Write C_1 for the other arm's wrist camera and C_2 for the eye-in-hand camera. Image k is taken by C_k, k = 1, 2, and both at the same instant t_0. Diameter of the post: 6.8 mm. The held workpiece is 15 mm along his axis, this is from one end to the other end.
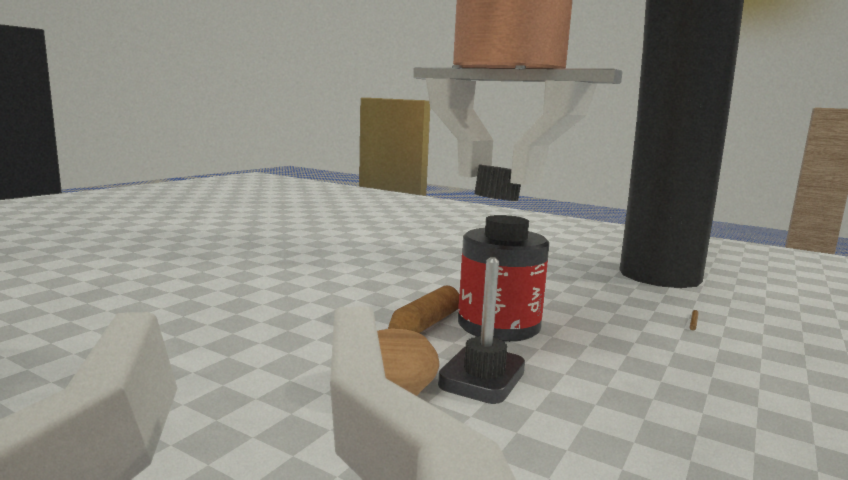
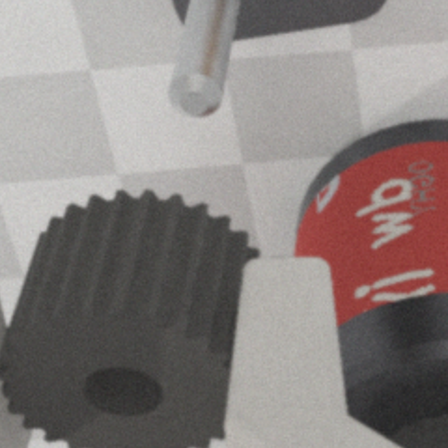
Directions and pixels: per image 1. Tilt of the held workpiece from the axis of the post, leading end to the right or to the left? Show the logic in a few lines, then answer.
Leading end at (496, 197)
10 mm back along its center line: (499, 178)
If it were straight, that would be at (497, 178)
The difference has a component of 1.7 px to the right
At about 1.94 px/mm, that's 1.7 / 1.94 = 0.9 mm
Its back end leans asin(0.9 / 10) = 5° that way, so its leading end points to the left
Answer: Left
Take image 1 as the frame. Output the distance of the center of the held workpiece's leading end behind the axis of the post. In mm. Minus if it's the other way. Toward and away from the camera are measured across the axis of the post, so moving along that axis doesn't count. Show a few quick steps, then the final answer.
Image 1: leading end at (496, 197), post at (492, 258)
Image 2: leading end at (152, 269), post at (193, 103)
Let g be the gap along the axis, d the offset away from image 1's camera, and s the offset to the right in image 1
s ≈ -0.7 mm
In image 1 it looks 32.0 mm out along the axis: 0.96 g + 0.26 d = 32.0
In image 2 it looks -0.6 mm across the axis (right is positive): 0.68 d - 0.73 s = -0.6
Solving: g = 33.8 mm, d = -1.6 mm
Answer: -1.6
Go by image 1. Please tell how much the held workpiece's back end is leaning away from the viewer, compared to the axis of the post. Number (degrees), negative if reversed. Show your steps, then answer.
If it were straight, the held workpiece would be seen about 81° from end-on
It's seen about 85° from end-on
Its back end leans 85 - 81 = 4° away from the viewer, so its leading end points toward the viewer
Answer: 4
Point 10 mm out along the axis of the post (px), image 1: (494, 240)
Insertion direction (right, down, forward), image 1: [-0.04, 0.97, 0.24]
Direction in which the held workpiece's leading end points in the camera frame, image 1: [-0.14, 0.97, 0.17]
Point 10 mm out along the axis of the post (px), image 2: (183, 149)
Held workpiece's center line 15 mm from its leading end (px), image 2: (124, 388)
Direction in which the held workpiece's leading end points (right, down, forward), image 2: [-0.04, -0.65, 0.76]
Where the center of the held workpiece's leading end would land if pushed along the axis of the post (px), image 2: (191, 91)
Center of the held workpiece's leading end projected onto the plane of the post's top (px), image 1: (491, 258)
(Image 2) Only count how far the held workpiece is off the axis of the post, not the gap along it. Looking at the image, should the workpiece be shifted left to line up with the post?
No
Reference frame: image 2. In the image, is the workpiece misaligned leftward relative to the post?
Yes
